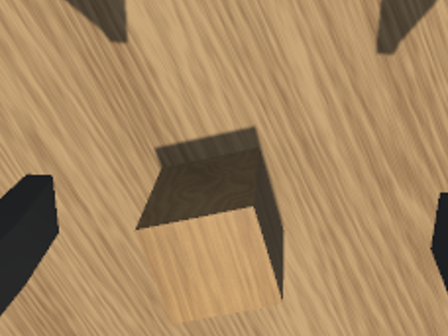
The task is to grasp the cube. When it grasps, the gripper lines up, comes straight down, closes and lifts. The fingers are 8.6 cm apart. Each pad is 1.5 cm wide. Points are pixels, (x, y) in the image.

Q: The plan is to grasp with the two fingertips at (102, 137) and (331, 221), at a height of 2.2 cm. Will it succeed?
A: No
